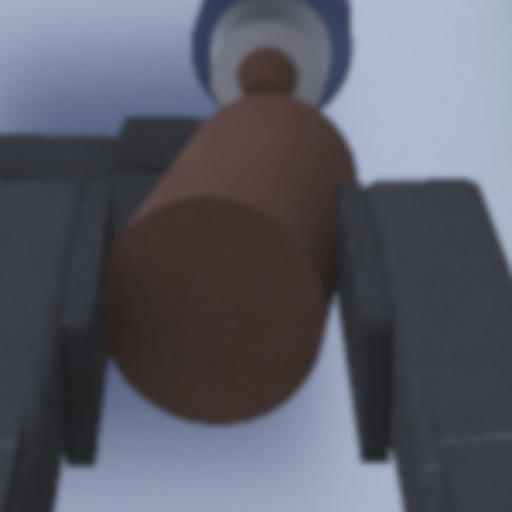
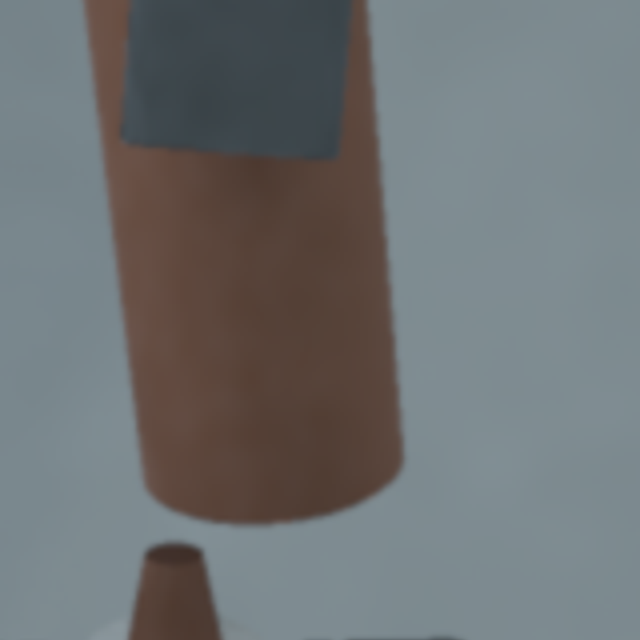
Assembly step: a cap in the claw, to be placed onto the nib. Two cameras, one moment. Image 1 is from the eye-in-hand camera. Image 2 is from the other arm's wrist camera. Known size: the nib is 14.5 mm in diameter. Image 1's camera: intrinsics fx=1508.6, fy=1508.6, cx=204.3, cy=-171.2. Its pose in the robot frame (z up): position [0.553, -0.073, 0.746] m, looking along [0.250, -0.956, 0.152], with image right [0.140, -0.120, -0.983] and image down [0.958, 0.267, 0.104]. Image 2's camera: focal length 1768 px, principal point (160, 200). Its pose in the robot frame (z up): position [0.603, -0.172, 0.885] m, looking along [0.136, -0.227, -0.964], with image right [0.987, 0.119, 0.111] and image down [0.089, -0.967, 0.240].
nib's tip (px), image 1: (264, 97)
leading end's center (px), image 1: (271, 180)
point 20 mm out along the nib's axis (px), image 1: (255, 161)
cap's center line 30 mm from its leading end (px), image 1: (228, 271)
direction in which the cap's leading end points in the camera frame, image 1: [0.17, -0.04, 0.99]
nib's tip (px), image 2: (173, 553)
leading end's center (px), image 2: (273, 467)
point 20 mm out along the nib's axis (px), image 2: (170, 284)
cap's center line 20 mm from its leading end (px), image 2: (246, 202)
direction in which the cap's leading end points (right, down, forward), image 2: [0.11, 0.96, 0.27]
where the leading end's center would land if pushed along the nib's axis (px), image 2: (273, 547)
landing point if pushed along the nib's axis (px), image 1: (273, 159)

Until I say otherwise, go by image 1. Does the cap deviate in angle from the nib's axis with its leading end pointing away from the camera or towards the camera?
away

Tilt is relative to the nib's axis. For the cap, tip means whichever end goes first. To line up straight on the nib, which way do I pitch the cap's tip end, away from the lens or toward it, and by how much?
Toward the lens, 5°

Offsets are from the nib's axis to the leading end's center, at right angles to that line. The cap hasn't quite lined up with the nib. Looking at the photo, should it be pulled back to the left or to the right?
It should be pulled back to the left.

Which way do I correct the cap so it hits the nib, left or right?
left

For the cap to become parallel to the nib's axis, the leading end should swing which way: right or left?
left

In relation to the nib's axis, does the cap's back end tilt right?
no

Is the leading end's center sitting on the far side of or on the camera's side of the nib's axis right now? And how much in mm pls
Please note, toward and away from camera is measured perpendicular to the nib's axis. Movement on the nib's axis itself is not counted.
far side, 7 mm

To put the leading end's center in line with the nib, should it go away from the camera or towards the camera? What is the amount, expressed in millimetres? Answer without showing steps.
towards, 7 mm

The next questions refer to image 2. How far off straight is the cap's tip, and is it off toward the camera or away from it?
5°, away from the camera
